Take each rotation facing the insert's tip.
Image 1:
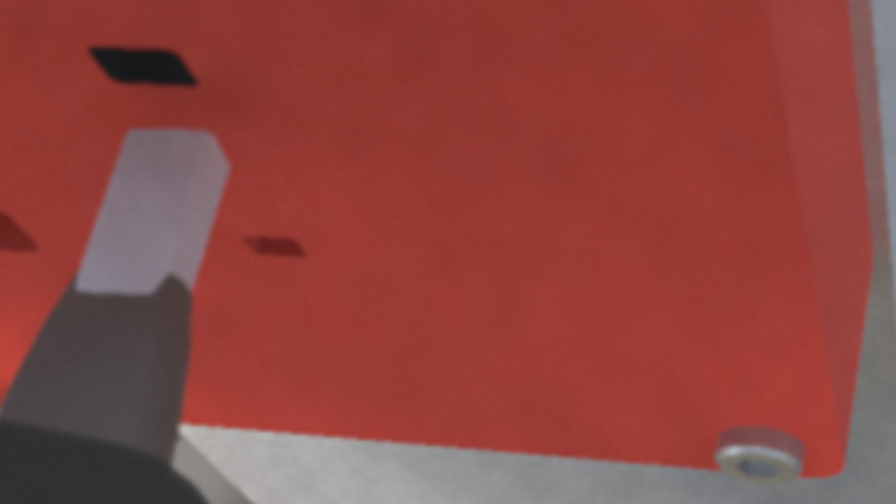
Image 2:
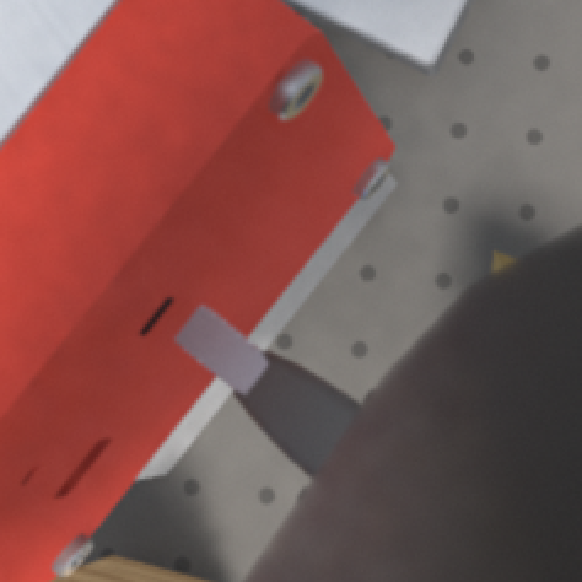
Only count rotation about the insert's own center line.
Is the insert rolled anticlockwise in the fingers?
yes
